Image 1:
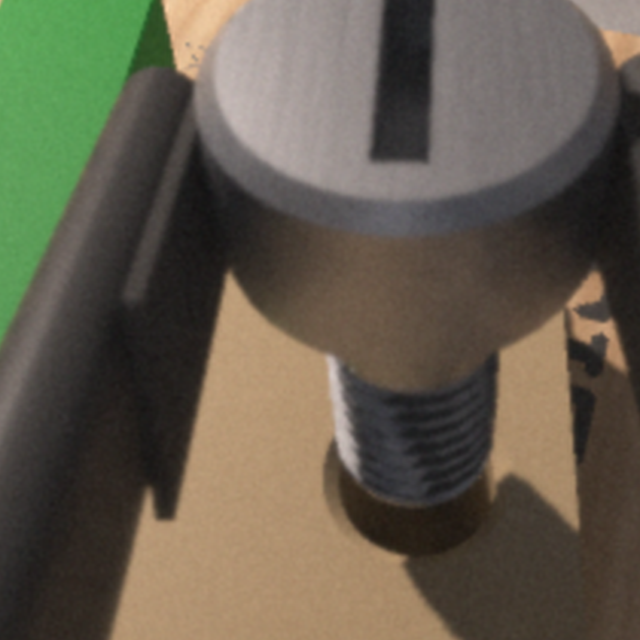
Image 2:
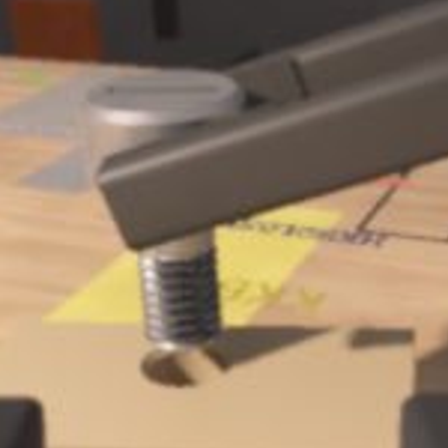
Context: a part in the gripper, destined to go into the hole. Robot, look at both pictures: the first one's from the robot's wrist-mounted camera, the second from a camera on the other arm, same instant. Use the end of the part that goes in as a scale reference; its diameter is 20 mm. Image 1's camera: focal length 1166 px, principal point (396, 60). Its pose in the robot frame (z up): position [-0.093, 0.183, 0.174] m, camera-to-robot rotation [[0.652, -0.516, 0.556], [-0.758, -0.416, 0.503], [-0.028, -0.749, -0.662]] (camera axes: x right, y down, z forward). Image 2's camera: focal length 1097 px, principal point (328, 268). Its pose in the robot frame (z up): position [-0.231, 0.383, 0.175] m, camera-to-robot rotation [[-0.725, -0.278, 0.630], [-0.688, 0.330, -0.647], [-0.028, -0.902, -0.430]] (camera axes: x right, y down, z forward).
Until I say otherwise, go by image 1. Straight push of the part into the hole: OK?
Yes. It's lined up and straight, so guide it straight in.
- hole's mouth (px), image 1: (416, 472)
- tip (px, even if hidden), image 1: (416, 436)
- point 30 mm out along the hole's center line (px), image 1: (412, 334)
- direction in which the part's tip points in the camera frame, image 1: [0.03, 0.75, 0.66]
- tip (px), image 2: (185, 333)
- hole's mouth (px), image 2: (188, 362)
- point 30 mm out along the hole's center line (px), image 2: (178, 255)
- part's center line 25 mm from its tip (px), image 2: (176, 242)
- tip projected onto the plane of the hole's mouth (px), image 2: (187, 362)
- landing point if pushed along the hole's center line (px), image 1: (417, 471)
